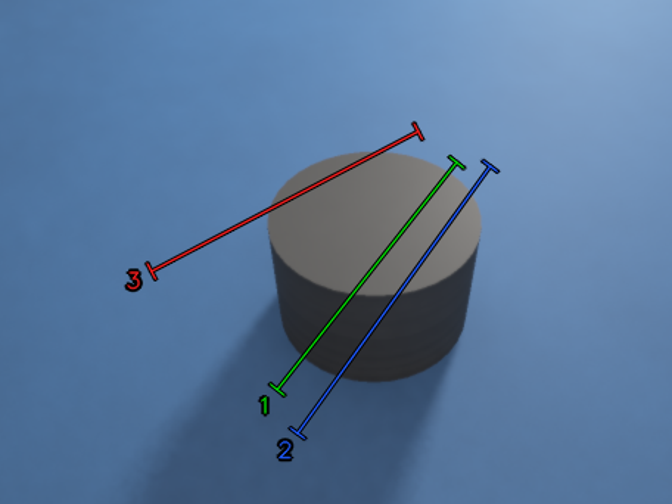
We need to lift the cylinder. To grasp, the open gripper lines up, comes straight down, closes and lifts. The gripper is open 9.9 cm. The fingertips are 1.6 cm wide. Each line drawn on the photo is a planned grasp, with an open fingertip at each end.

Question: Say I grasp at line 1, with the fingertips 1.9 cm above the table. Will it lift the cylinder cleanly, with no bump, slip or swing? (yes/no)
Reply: yes
